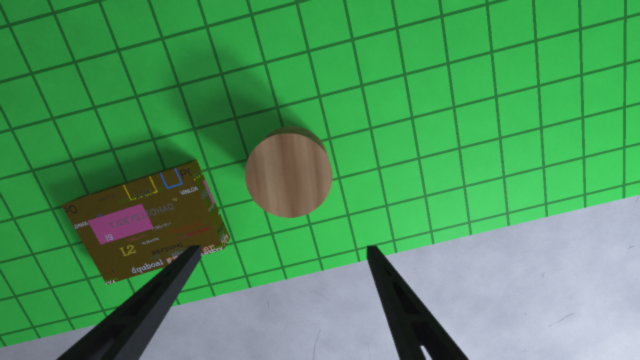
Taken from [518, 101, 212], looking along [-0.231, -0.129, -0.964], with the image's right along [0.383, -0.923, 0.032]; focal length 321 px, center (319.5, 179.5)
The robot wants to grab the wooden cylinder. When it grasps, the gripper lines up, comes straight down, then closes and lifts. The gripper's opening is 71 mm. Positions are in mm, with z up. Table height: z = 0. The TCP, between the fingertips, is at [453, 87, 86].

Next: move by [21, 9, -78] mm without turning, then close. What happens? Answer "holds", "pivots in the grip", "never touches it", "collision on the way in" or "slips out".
holds

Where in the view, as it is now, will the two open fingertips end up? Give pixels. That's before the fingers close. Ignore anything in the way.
[236, 161] and [347, 162]

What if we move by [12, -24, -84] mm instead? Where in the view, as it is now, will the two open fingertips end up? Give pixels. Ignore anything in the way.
[281, 188] and [384, 189]

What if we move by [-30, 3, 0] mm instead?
[174, 305] and [333, 304]
